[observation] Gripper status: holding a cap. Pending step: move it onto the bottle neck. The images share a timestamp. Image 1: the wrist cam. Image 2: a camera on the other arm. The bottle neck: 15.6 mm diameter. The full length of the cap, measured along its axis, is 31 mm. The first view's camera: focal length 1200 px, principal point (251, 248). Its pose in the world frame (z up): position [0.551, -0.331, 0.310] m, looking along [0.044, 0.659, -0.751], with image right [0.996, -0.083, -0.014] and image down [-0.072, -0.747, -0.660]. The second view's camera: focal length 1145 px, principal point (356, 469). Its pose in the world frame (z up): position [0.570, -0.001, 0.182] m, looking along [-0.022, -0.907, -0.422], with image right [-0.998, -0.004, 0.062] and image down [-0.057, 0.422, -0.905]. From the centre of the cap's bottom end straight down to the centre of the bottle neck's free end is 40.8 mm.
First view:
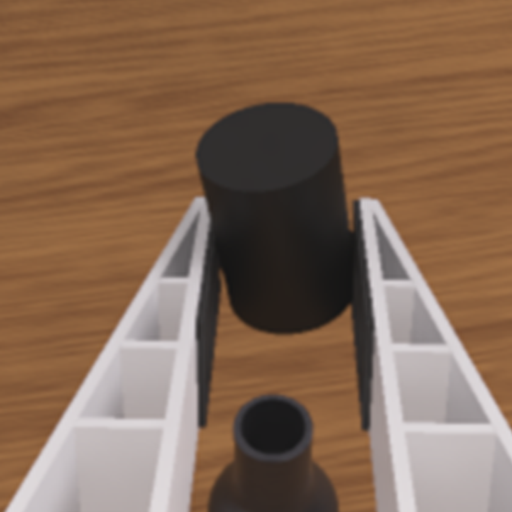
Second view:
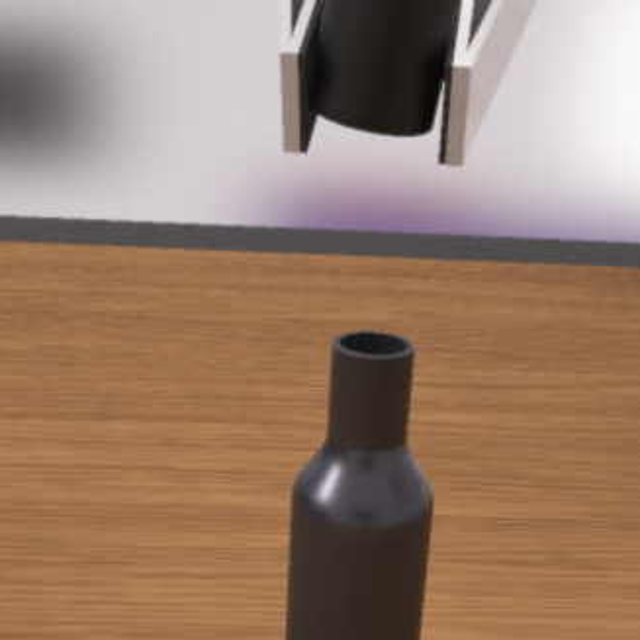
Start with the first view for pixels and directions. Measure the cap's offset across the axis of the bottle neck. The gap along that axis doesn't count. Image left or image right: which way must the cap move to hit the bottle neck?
Image left

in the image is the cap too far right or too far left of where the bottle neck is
too far right

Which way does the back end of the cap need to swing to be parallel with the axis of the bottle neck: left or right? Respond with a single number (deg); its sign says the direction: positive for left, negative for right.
-8

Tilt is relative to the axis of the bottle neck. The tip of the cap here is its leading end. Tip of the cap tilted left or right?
Right

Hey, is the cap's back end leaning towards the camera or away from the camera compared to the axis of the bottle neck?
away

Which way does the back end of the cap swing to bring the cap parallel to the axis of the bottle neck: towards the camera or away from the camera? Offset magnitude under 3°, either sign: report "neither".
towards
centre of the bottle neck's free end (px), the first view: (273, 426)
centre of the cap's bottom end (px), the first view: (292, 288)
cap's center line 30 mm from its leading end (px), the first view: (266, 148)
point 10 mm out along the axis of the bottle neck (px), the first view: (273, 397)
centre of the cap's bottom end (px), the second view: (370, 115)
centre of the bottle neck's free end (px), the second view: (373, 343)
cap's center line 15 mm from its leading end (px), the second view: (388, 24)
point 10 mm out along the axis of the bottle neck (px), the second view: (377, 291)
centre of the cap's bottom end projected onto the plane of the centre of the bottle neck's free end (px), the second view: (355, 343)
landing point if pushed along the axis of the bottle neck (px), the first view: (290, 422)

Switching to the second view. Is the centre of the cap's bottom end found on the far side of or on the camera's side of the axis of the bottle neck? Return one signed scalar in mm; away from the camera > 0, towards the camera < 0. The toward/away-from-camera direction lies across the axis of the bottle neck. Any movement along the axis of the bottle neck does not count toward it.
-0.6

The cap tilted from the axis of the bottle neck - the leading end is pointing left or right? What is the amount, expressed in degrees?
left, 8°

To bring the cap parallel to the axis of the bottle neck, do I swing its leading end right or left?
right
